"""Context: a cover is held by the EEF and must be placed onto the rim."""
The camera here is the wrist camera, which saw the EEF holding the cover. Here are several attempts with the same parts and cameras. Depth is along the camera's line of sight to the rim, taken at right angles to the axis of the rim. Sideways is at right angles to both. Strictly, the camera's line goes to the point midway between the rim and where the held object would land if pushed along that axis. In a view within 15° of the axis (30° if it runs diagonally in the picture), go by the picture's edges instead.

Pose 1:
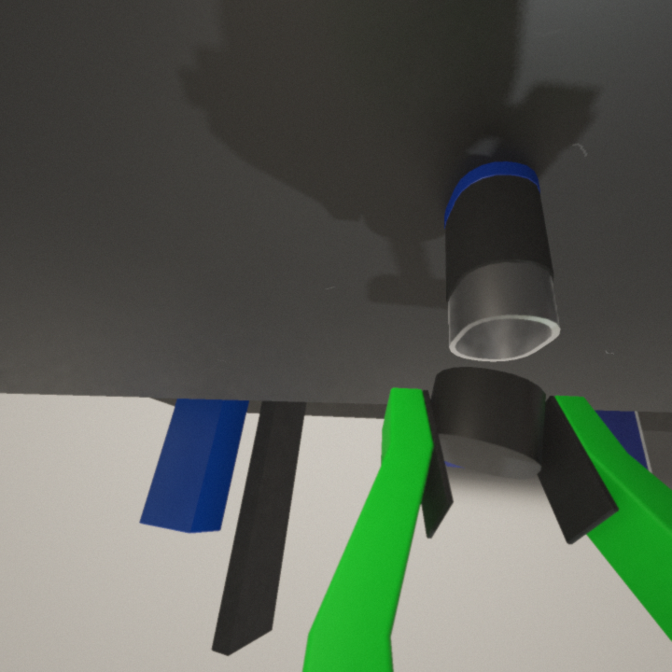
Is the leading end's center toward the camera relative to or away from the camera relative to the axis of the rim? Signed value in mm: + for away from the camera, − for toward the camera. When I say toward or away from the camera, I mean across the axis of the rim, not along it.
6.6
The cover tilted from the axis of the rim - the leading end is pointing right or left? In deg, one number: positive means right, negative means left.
10
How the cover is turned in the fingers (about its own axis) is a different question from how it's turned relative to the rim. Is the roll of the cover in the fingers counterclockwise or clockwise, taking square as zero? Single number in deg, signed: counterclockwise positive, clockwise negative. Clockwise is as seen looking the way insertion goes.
19
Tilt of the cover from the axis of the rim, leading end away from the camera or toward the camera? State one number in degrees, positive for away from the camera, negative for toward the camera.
7
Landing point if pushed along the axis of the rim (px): [483, 350]
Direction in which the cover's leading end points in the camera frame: [0.32, -0.85, 0.42]

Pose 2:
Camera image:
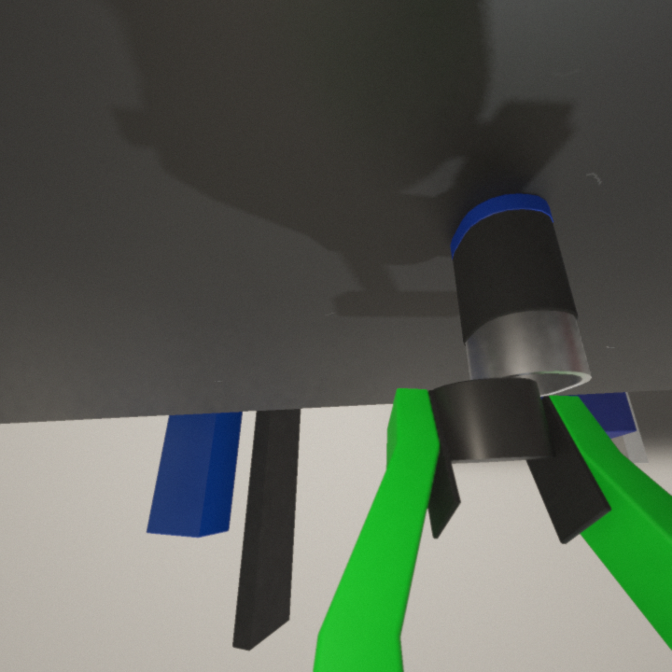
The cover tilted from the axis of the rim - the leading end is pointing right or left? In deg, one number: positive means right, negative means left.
-3
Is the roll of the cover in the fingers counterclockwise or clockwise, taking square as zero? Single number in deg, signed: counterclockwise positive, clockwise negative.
4
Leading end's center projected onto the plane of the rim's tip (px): [474, 390]
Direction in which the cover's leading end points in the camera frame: [-0.04, -0.93, 0.38]

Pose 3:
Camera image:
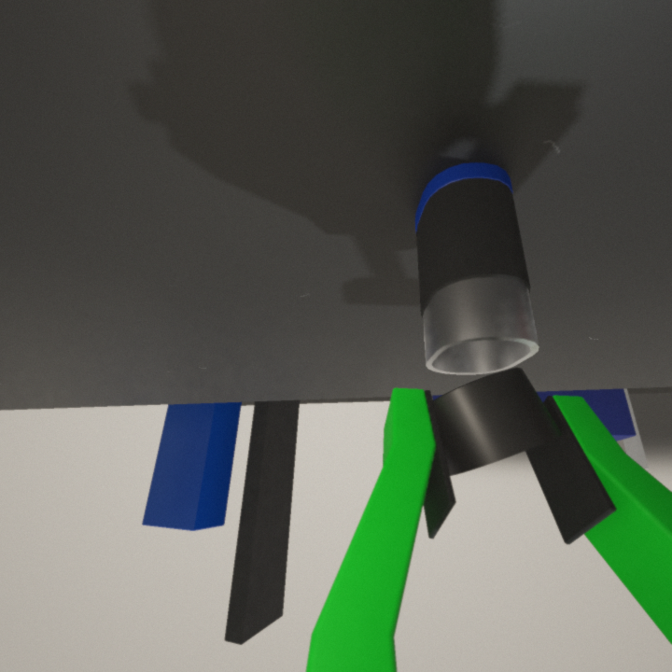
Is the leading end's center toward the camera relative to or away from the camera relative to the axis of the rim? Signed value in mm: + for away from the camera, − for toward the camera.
10.1
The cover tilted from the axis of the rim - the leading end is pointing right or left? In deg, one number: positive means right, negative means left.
-21
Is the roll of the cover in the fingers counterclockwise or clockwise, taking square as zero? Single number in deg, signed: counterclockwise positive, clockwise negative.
1
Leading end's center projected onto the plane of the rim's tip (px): [462, 369]
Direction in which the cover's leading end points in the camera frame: [-0.33, -0.85, 0.40]

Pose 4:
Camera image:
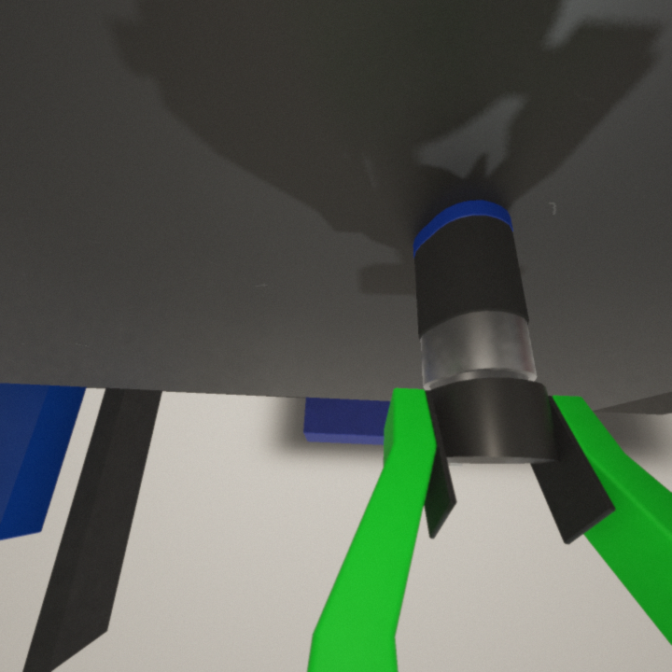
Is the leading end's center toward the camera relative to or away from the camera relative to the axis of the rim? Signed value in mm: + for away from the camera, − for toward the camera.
0.0
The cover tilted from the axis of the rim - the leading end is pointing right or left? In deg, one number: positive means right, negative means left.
0
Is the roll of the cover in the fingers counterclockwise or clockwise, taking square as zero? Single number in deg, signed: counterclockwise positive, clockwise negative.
-20
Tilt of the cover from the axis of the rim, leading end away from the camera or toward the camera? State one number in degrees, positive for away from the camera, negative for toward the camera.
0
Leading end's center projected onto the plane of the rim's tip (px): [475, 383]
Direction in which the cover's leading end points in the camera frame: [0.04, -0.93, 0.38]

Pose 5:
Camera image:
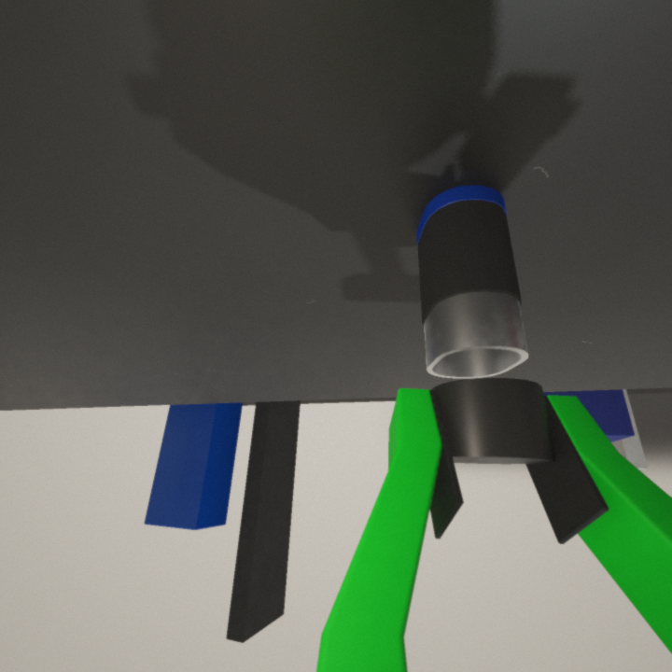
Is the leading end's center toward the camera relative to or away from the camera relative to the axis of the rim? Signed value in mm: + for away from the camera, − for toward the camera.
0.0
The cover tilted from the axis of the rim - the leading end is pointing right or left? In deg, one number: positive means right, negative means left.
0
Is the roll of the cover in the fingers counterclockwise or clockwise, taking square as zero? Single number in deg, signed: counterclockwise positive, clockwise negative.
0
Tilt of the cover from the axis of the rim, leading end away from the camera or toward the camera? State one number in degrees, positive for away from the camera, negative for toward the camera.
0
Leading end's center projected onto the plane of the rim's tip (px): [473, 364]
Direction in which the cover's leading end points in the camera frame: [0.04, -0.93, 0.37]

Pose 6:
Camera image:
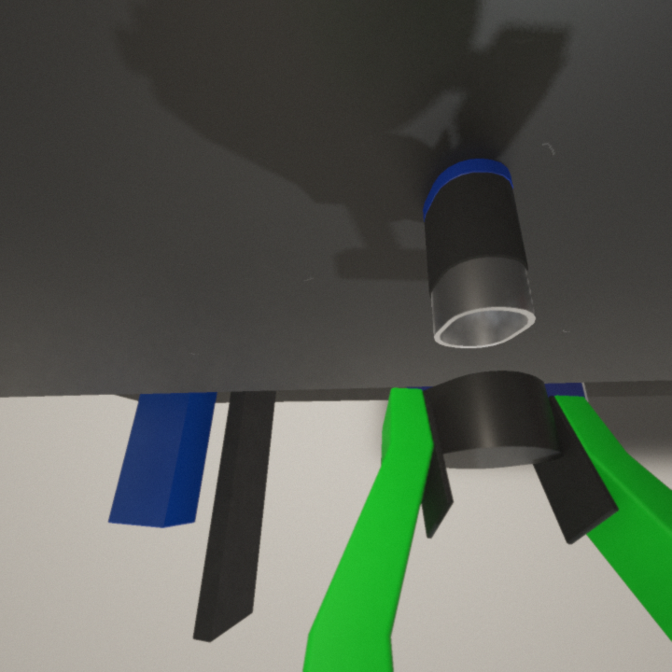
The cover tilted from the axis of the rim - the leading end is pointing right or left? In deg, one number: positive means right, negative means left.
-3
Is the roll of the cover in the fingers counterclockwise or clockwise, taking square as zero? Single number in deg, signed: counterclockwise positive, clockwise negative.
-30
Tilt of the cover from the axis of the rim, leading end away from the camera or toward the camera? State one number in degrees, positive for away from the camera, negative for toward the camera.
6
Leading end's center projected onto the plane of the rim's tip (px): [468, 331]
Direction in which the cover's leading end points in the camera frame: [0.03, -0.88, 0.48]

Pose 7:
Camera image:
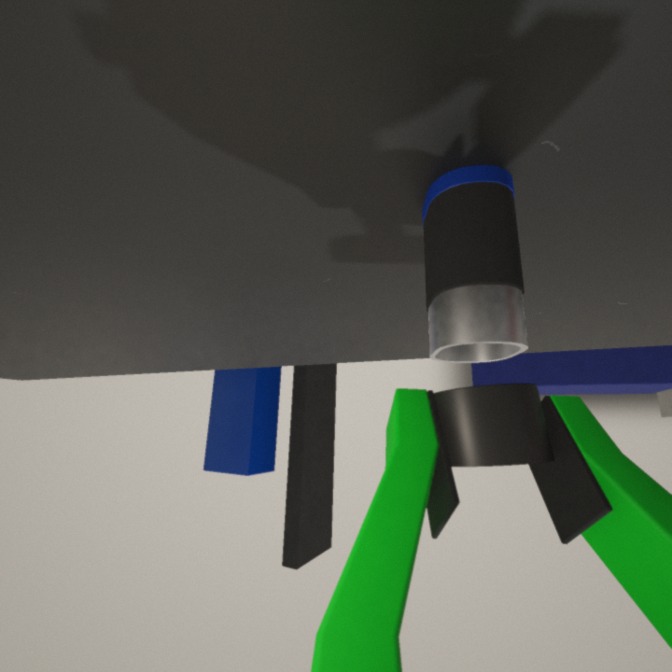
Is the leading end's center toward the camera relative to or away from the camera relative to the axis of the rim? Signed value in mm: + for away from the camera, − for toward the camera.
-3.1
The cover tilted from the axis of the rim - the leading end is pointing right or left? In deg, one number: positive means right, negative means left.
-6
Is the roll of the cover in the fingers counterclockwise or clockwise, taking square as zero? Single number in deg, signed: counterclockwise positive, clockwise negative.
7
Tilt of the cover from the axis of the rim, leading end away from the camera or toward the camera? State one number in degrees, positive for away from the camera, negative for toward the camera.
1
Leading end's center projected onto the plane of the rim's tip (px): [471, 352]
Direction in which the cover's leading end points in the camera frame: [-0.06, -0.95, 0.29]

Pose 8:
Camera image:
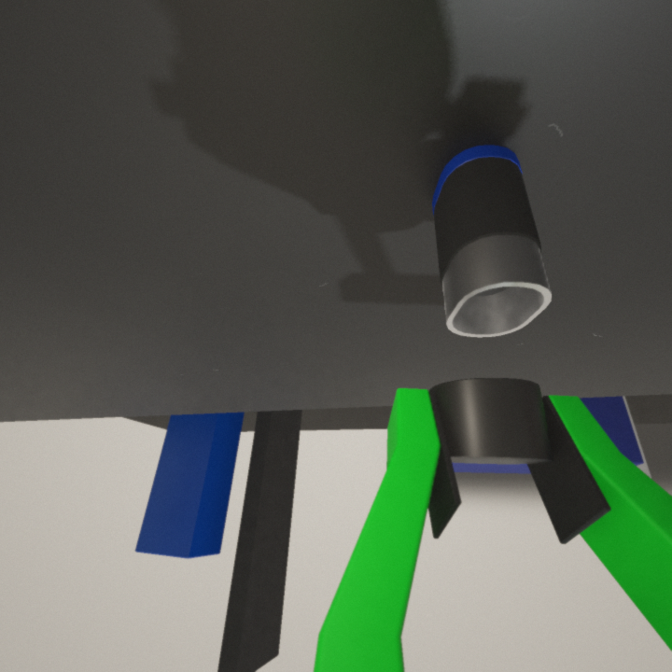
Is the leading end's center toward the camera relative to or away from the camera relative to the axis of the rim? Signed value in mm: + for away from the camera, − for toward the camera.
5.6
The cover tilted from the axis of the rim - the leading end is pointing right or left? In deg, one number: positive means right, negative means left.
1
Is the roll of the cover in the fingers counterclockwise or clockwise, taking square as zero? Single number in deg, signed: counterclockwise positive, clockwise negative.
7
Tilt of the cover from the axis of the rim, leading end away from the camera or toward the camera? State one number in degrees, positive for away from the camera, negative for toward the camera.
-4
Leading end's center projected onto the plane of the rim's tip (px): [468, 325]
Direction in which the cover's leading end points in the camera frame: [0.04, -0.93, 0.37]
